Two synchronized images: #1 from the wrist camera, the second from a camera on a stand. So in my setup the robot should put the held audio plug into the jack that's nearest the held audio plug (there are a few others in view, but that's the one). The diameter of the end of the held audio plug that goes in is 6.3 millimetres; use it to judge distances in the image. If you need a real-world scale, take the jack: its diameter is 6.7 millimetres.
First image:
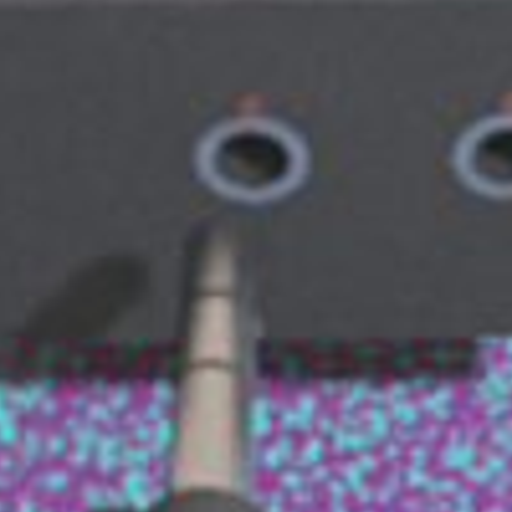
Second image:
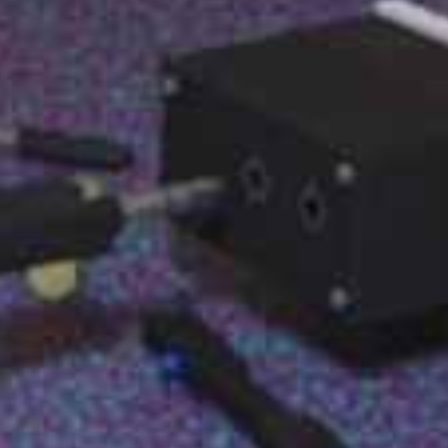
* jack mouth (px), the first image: (252, 160)
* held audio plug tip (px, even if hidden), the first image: (222, 237)
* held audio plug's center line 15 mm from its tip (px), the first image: (214, 373)
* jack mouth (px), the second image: (255, 180)
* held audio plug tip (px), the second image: (221, 187)
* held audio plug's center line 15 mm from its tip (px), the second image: (168, 200)
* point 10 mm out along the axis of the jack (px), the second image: (221, 188)
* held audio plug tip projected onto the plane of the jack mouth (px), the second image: (250, 181)
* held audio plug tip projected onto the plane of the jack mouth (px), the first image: (227, 169)
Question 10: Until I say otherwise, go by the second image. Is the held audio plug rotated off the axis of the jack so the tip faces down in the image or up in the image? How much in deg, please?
0°
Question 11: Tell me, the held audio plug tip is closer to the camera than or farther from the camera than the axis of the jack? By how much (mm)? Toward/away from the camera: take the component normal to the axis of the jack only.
2.4 mm farther
